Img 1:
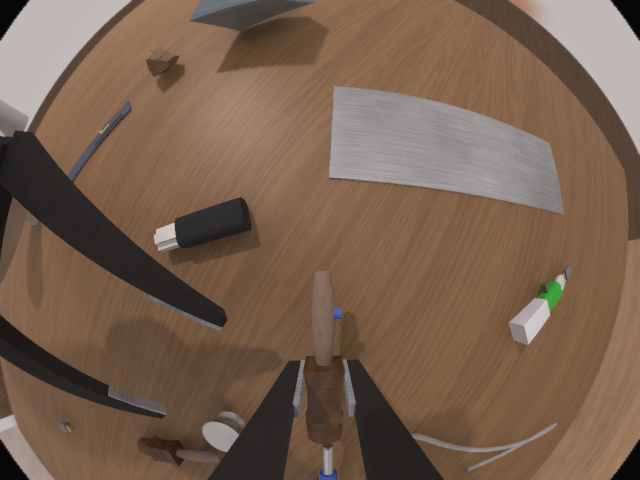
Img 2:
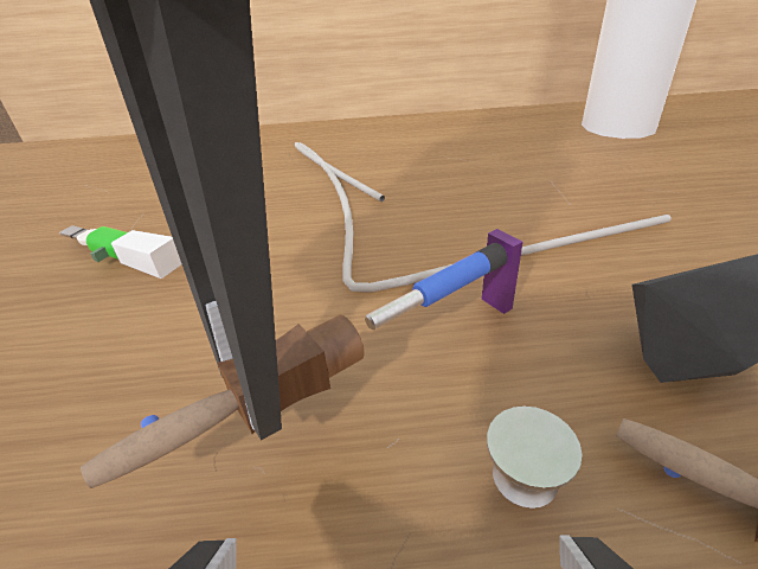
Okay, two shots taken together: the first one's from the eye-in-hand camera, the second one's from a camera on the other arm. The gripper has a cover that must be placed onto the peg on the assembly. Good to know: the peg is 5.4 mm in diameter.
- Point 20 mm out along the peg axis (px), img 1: (327, 413)
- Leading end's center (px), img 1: (324, 433)
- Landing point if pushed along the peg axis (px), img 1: (324, 445)
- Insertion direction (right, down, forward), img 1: [0.01, 0.99, -0.11]
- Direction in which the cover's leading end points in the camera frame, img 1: [0.01, 0.99, -0.10]
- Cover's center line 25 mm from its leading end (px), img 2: (274, 377)
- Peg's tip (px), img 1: (327, 445)
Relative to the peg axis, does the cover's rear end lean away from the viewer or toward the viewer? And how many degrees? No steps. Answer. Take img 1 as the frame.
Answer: 1° toward
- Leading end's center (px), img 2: (350, 337)
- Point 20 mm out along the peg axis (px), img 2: (312, 353)
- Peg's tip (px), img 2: (368, 323)
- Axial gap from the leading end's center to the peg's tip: 7.8 mm
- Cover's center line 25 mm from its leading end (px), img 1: (324, 388)
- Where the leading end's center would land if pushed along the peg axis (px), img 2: (371, 325)
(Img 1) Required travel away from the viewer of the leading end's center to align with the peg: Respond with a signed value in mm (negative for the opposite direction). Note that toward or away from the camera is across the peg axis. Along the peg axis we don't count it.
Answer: -0.1
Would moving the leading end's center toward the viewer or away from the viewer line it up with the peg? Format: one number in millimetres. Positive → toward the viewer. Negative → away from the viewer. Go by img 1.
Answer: 0.1
